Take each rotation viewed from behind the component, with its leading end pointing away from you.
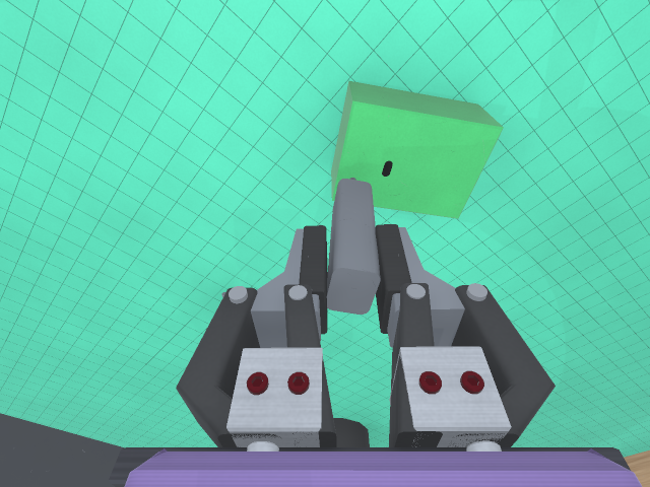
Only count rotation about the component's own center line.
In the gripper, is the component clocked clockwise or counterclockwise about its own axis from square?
clockwise
